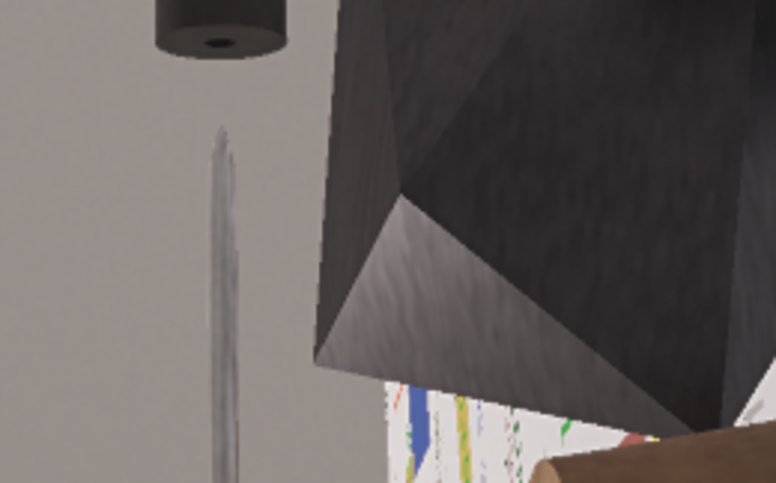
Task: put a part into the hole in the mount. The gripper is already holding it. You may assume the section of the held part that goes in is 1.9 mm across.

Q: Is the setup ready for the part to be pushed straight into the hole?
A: Yes. It's lined up and straight, so guide it straight in.
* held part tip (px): [221, 126]
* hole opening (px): [220, 43]
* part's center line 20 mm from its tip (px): [223, 430]
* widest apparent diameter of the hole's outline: 32 px
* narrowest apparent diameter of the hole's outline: 9 px
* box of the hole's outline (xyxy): [204, 38, 237, 47]
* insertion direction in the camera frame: [-0.01, -0.96, 0.26]
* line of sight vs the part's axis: 77.5 degrees
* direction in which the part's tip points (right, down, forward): [-0.01, -0.97, 0.26]
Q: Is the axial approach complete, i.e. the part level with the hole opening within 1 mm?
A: no
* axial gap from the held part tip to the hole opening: 6 mm
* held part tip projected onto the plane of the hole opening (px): [220, 43]
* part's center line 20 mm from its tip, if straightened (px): [223, 429]
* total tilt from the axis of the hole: 0.1 degrees
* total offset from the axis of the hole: 0 mm
